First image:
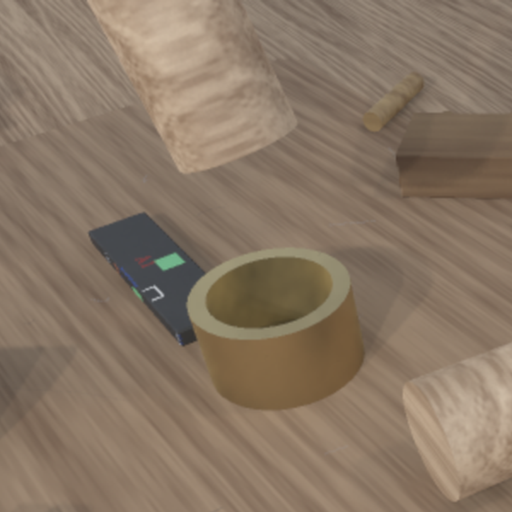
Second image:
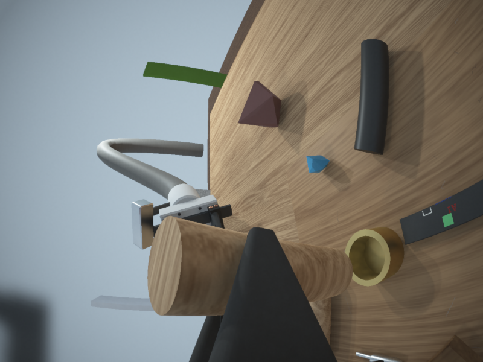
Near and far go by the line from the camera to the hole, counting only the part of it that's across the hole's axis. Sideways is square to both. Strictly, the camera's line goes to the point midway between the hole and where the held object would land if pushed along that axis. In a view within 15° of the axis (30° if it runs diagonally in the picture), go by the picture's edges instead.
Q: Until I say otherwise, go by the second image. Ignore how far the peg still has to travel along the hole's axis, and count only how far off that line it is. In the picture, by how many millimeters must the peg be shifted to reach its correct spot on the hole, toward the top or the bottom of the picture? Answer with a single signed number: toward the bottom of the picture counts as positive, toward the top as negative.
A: -2 mm
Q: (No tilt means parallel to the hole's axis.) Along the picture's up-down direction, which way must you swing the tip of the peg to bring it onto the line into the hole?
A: Upward
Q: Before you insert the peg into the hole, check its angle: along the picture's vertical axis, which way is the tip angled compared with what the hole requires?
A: Down
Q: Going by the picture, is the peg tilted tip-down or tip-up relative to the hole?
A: tip-down
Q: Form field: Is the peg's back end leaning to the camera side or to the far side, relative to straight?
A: The back end leans 19° to the camera side.
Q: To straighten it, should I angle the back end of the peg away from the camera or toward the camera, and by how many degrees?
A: Away from the camera, 19 degrees
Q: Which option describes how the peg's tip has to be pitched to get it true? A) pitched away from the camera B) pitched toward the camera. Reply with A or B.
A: B
